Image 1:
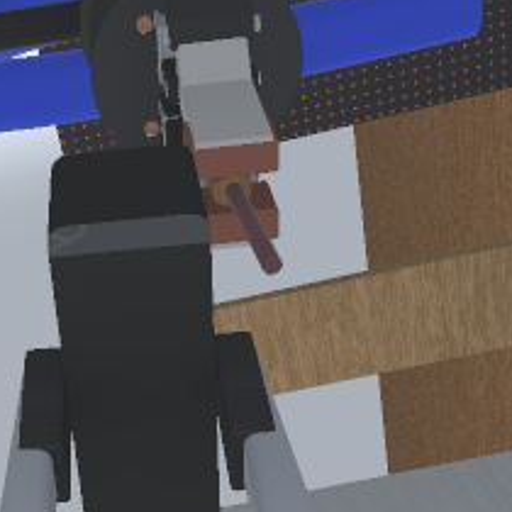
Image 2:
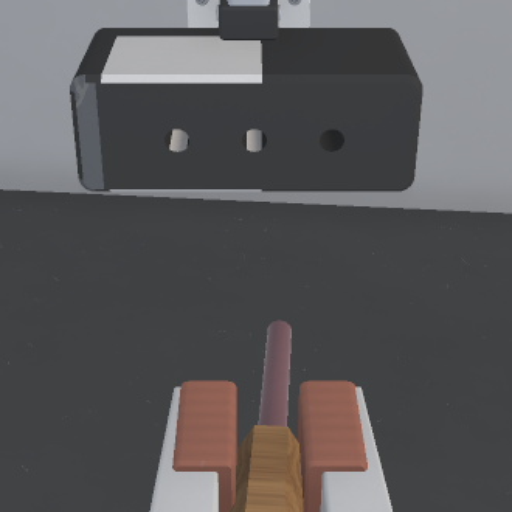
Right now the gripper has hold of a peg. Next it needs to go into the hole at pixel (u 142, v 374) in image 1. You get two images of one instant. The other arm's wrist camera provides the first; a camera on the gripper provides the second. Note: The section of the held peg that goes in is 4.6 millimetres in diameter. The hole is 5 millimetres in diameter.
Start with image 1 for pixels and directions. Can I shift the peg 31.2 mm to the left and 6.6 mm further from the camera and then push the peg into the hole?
No. Tilt the peg's rear end 6 degrees to the right and 5 degrees further from the camera, pivoting on its tip. Then make that move, and slide it straight in.
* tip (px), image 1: (273, 267)
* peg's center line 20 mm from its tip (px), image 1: (248, 220)
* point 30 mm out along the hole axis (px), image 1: (135, 299)
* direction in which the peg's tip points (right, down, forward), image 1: [0.08, 0.61, -0.79]
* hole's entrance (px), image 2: (331, 140)
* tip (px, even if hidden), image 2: (279, 329)
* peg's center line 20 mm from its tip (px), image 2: (275, 392)
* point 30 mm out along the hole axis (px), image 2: (347, 219)
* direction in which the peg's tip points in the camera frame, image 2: [0.07, -0.33, 0.94]
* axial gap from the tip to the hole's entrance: 21.1 mm
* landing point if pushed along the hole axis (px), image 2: (276, 266)
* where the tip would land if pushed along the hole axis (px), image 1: (289, 320)
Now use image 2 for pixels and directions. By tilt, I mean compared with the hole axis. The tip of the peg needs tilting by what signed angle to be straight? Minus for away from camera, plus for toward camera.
+7°
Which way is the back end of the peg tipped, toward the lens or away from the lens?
Toward the lens
